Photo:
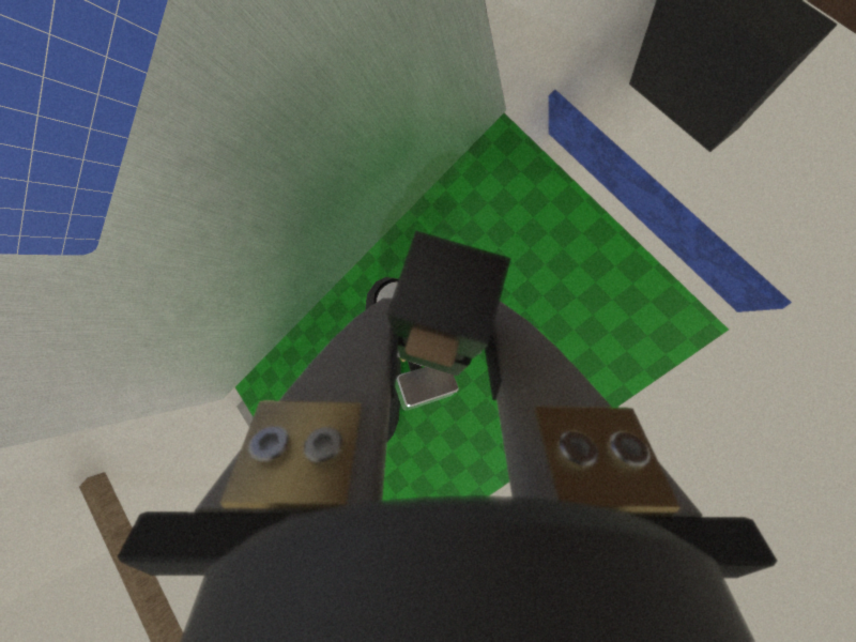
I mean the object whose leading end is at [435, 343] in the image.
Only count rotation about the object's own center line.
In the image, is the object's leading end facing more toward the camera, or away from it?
away
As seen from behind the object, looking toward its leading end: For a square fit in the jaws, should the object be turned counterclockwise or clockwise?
counterclockwise
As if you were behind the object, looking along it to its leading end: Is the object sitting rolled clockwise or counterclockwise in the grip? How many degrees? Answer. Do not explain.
clockwise, 16°
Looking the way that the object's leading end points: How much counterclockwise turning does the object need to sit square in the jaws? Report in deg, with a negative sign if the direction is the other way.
+16
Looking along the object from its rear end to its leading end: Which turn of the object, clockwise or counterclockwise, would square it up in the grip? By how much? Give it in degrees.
counterclockwise, 16°
